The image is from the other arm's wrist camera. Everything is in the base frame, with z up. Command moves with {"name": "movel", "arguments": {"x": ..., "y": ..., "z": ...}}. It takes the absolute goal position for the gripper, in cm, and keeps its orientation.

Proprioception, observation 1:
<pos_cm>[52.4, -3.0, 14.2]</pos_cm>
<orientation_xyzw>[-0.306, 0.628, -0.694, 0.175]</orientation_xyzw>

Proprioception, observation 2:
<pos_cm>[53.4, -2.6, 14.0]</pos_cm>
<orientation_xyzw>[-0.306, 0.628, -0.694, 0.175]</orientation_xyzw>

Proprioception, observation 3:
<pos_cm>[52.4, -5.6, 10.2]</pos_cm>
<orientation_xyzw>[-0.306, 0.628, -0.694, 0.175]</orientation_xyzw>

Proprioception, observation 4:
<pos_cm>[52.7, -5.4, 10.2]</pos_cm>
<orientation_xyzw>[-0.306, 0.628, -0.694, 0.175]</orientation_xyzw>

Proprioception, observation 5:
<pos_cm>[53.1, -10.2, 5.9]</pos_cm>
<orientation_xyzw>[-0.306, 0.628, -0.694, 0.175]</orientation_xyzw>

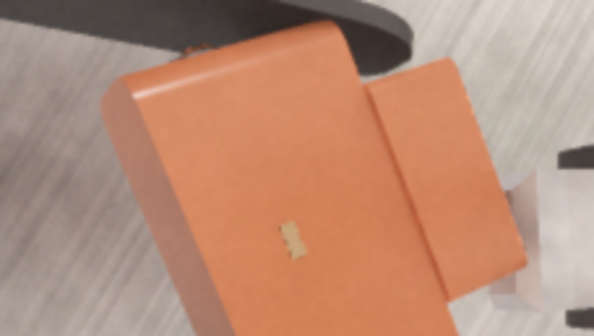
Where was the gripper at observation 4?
[52.7, -5.4, 10.2]

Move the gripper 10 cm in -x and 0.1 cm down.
{"name": "movel", "arguments": {"x": 43.1, "y": -10.2, "z": 5.8}}
